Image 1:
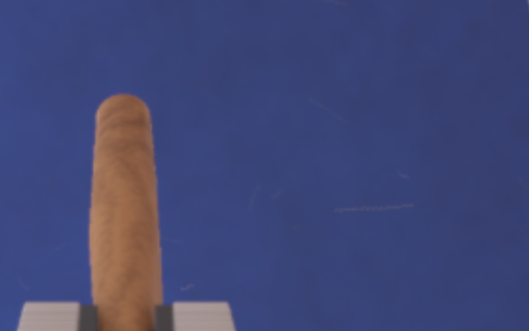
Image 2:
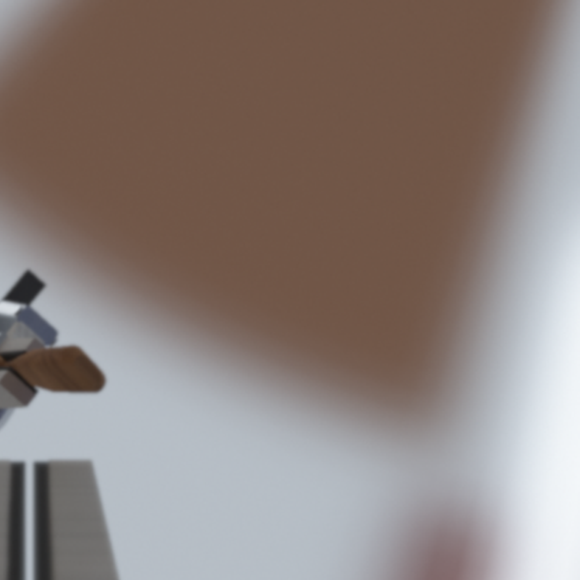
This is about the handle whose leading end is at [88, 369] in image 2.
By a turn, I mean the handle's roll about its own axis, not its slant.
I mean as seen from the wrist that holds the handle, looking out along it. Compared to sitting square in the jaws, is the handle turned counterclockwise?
yes
